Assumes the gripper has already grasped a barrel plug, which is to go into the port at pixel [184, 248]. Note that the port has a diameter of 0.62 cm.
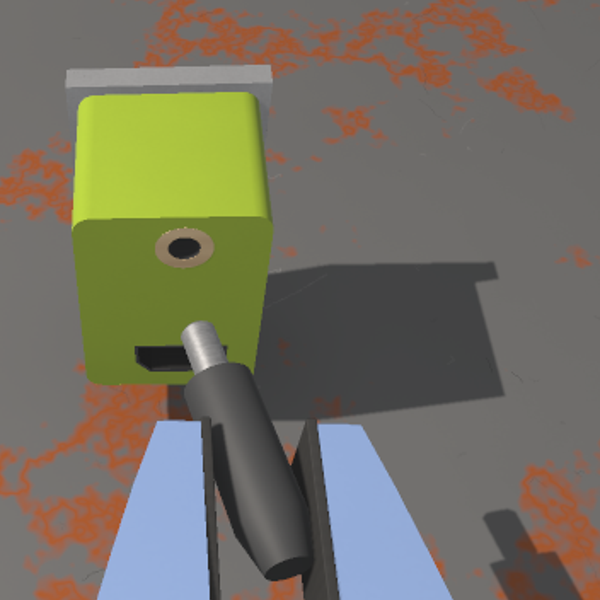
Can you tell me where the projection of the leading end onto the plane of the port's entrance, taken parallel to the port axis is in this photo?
(189, 192)
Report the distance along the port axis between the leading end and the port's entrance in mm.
30.0 mm
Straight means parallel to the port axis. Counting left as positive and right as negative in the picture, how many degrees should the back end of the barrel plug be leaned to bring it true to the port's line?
15°
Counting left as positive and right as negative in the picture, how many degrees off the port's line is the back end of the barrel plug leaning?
-15°
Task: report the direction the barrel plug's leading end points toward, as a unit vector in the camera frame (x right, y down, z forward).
[-0.24, -0.78, 0.58]
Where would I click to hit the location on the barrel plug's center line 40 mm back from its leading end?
(284, 556)
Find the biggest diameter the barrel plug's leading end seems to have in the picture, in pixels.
24 px
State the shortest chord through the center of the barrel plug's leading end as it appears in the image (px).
14 px
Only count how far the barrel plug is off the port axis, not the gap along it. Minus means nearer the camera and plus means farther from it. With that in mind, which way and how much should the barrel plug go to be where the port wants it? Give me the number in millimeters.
+14.4 mm
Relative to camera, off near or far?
Near
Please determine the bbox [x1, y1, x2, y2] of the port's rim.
[168, 237, 200, 259]
